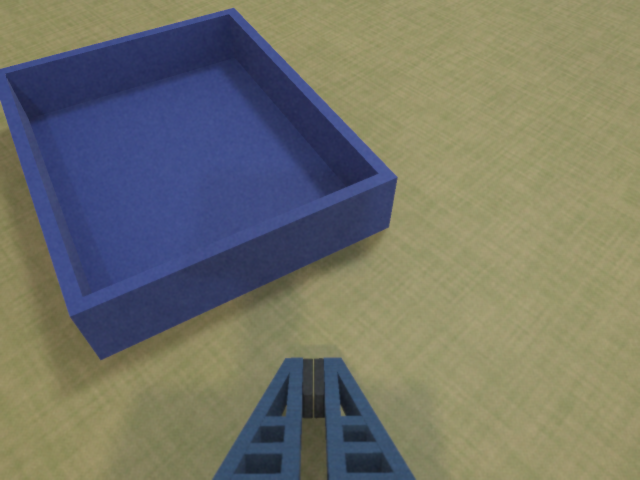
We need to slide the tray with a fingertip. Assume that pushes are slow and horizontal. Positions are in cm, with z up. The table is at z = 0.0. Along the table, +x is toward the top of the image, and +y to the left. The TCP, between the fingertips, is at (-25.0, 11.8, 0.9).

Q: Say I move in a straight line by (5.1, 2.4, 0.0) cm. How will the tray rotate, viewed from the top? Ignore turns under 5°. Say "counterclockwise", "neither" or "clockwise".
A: neither

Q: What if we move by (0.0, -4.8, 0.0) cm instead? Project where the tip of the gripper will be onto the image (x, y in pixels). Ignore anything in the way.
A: (505, 370)

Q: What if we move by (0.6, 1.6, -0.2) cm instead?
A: (251, 348)
